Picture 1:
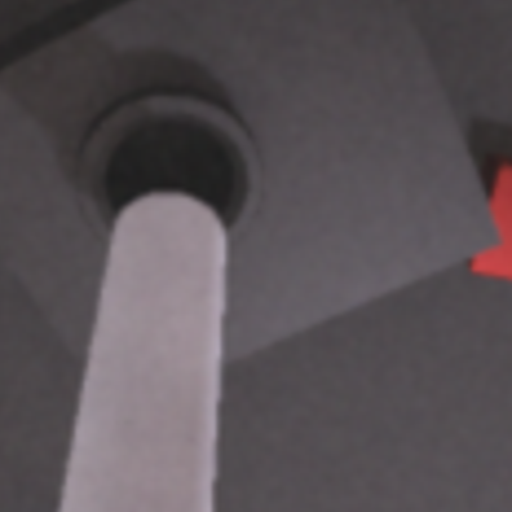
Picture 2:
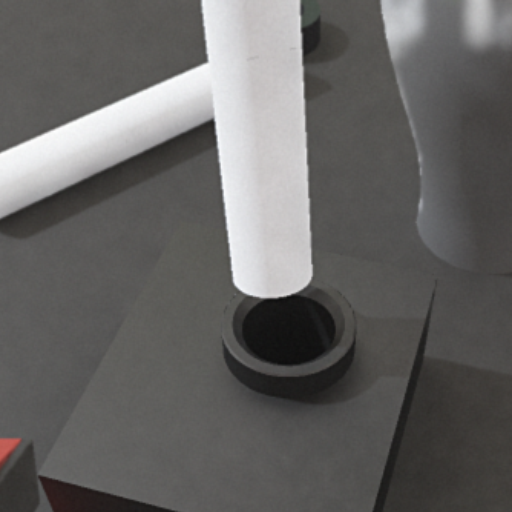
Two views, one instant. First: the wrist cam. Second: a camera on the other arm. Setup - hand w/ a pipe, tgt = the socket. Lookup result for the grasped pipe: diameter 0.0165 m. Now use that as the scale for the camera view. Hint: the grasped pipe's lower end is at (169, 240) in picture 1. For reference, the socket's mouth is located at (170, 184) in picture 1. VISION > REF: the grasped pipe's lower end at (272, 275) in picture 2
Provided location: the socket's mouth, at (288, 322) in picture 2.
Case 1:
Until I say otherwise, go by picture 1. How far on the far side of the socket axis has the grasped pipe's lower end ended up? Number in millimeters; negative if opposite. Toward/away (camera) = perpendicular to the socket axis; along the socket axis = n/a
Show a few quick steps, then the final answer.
Picture 1: tip at (169, 240), socket at (170, 184)
Picture 2: tip at (272, 275), socket at (288, 322)
Let g be the gap along the axis, d the offset away from picture 1's camera, and s the offset to the right in picture 1
s ≈ -1.4 mm
In picture 1 it looks 8.3 mm out along the axis: 0.34 g + 0.94 d + 0.01 s = 8.3
In picture 2 it looks 9.9 mm out along the axis: 0.67 g + 0.46 d - 0.59 s = 9.9
Solving: g = 9.9 mm, d = 5.2 mm
So: 5.2
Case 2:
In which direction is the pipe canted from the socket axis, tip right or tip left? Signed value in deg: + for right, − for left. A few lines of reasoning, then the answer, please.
Tip at (169, 240)
50 mm back along its center line: (139, 481)
If it were straight, that would be at (192, 420)
The difference has a component of 61.9 px left
At about 9.05 px/mm, that's 61.9 / 9.05 = 6.8 mm
Its back end leans asin(6.8 / 50) = 8° that way, so its tip points right
So: 8
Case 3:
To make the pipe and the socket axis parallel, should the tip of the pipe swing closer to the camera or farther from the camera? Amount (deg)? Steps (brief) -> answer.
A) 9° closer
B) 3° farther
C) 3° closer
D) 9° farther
Tip at (169, 240)
50 mm back along its center line: (139, 481)
If it were straight, that would be at (192, 420)
The difference has a component of 60.3 px farther from the camera
At about 7.35 px/mm, that's 60.3 / 7.35 = 8.2 mm
Its back end leans asin(8.2 / 50) = 9° that way, so its tip points closer to the camera
So: D
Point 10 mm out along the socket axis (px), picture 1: (174, 207)
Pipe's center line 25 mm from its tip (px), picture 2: (264, 165)
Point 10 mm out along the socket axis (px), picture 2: (288, 290)
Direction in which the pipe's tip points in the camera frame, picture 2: [0.03, 0.77, 0.63]
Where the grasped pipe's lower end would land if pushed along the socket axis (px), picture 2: (273, 307)
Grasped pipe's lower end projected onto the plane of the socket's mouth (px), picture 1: (165, 216)
